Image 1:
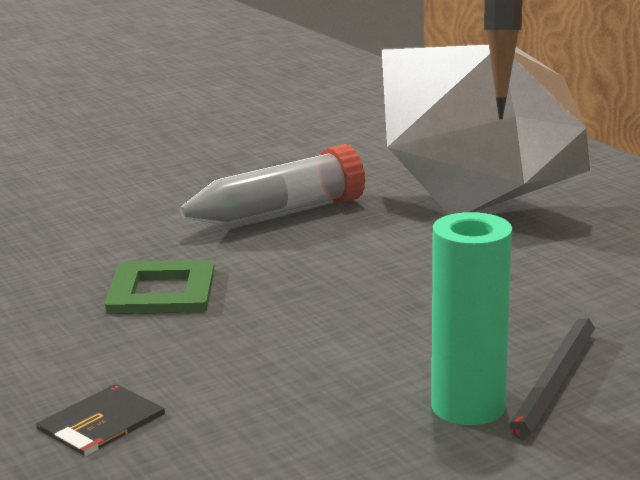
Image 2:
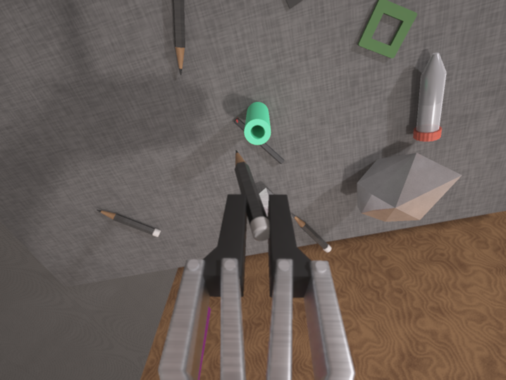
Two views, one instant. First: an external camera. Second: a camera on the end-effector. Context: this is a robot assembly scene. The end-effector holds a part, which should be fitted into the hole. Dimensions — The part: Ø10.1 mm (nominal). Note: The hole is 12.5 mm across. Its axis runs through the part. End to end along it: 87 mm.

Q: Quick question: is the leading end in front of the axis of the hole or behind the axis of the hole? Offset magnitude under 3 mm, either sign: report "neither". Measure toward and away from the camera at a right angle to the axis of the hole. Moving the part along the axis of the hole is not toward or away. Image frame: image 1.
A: in front

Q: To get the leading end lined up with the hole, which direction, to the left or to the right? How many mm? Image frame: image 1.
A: left, 7.3 mm

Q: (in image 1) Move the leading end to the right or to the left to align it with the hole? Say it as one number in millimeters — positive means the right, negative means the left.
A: -7.3

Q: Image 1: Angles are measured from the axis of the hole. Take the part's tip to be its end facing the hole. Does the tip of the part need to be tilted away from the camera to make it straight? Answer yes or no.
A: yes

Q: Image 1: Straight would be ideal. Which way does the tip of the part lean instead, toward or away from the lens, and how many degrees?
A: Toward the lens, 14°
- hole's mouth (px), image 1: (472, 227)
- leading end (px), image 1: (500, 119)
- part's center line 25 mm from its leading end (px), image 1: (502, 26)
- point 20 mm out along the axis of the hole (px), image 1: (473, 163)
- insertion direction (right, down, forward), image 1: [0.03, 0.92, 0.40]
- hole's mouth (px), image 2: (257, 132)
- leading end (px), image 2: (236, 150)
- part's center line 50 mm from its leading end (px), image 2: (248, 190)
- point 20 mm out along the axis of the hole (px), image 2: (257, 140)
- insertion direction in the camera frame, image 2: [0.02, -0.53, 0.85]
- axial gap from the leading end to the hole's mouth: 38.4 mm
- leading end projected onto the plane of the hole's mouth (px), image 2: (239, 133)
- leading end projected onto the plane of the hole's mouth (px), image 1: (496, 247)
